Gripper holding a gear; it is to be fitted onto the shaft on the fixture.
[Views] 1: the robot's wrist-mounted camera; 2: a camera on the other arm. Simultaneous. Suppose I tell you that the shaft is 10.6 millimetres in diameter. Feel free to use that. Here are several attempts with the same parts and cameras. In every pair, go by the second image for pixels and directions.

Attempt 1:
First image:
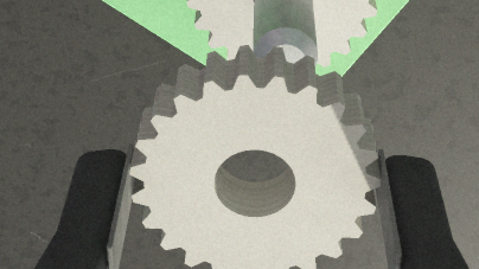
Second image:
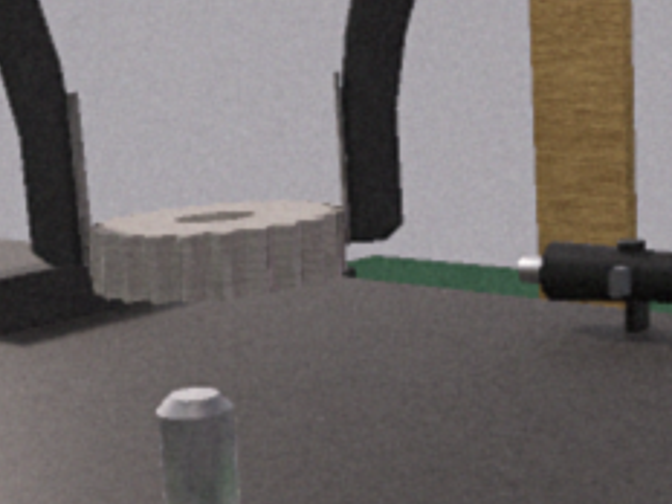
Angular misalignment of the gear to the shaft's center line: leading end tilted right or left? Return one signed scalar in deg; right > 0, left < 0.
0

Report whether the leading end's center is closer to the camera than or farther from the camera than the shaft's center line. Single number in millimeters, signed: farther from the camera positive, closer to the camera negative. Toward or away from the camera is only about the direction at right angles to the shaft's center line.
6.8

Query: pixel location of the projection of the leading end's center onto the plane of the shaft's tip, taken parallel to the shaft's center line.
[228, 379]

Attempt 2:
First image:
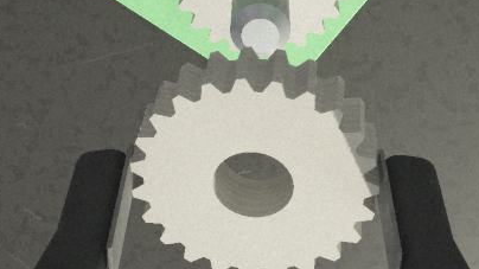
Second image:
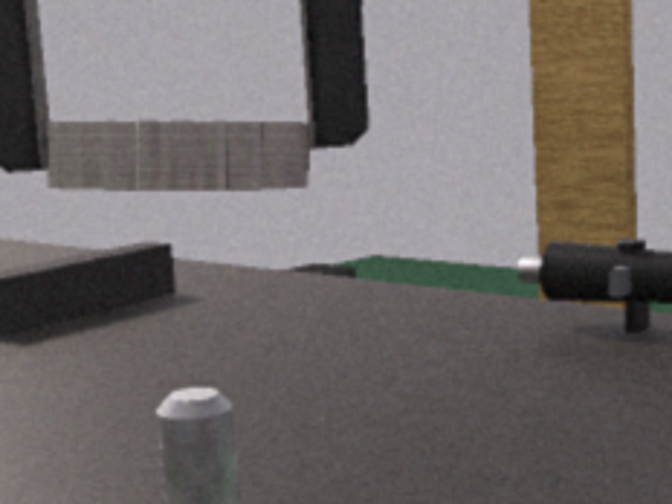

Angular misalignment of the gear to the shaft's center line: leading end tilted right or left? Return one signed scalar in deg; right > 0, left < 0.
-5

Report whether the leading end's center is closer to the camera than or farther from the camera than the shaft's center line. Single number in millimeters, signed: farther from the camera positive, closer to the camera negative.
5.2

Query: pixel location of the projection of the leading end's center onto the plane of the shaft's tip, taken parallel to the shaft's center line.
[195, 384]

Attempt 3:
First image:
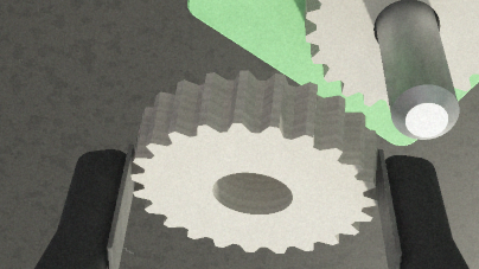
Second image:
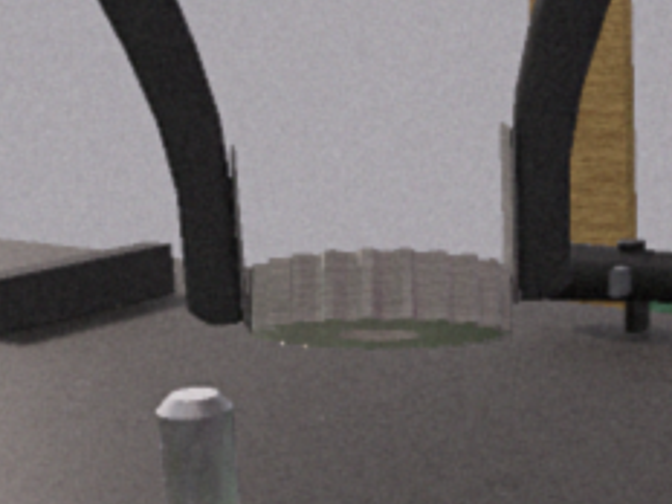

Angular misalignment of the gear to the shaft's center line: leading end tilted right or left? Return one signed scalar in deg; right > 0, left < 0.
-5

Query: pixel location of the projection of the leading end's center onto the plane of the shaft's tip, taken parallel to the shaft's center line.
[380, 379]
